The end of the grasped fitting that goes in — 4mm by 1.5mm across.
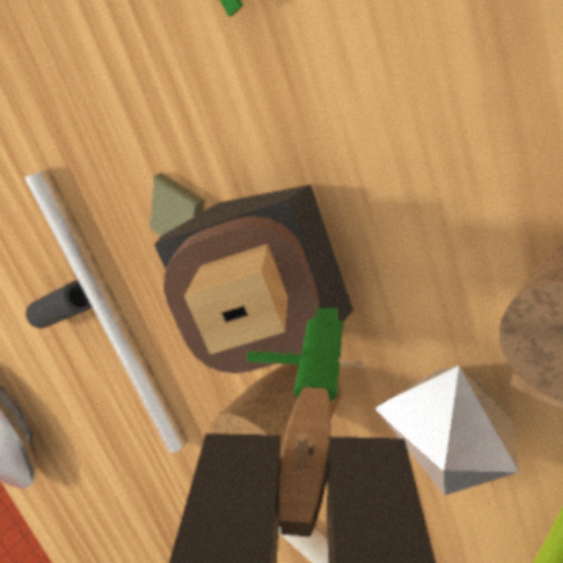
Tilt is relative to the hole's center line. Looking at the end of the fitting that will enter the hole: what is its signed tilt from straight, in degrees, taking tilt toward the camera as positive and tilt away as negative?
4°
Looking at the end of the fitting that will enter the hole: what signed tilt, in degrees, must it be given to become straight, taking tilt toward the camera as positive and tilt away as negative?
-4°
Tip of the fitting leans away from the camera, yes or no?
No
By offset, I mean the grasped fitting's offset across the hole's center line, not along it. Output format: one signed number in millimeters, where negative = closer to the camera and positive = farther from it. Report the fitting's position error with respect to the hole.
-3.5
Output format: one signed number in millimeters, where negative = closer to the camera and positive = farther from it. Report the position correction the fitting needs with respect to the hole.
3.5
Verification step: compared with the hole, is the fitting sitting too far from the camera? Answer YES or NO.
NO
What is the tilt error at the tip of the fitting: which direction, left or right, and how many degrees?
Right, 5°
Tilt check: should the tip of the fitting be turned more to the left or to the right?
left
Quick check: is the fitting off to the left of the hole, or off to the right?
It's off to the right.
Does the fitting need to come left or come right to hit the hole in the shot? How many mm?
Left, 17.9 mm
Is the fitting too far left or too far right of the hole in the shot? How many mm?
Right, 17.9 mm
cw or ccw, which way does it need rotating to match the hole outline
ccw
